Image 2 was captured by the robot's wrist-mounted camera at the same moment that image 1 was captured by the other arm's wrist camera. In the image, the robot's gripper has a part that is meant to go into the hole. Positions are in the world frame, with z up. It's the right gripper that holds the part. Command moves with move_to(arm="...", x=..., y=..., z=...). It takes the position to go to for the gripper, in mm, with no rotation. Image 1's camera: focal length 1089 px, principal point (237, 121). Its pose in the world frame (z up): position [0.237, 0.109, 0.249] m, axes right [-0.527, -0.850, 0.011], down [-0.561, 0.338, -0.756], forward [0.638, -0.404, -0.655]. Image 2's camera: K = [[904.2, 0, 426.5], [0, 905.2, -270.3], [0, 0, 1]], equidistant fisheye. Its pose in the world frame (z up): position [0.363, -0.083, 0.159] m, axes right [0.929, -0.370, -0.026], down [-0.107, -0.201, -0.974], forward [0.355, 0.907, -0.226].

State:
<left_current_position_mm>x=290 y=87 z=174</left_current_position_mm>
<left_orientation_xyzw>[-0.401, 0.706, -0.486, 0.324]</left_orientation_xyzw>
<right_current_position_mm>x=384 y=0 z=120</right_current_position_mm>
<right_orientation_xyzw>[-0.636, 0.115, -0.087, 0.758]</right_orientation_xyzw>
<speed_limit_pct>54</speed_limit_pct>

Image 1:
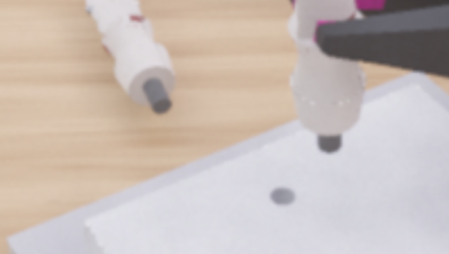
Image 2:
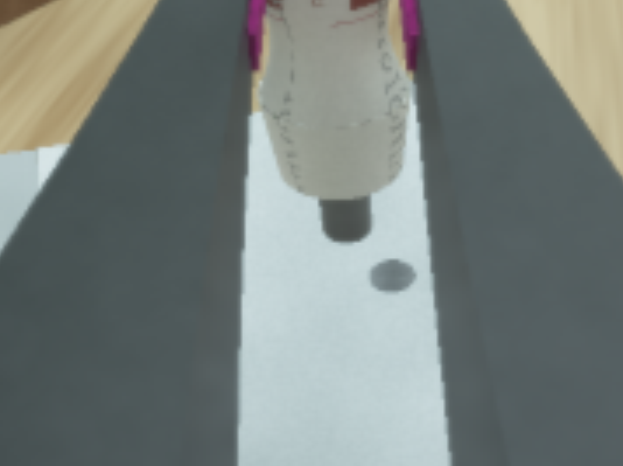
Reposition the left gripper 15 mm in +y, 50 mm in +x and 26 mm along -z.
move_to(arm="left", x=340, y=102, z=148)

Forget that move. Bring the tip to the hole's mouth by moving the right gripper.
move_to(arm="right", x=391, y=7, z=101)
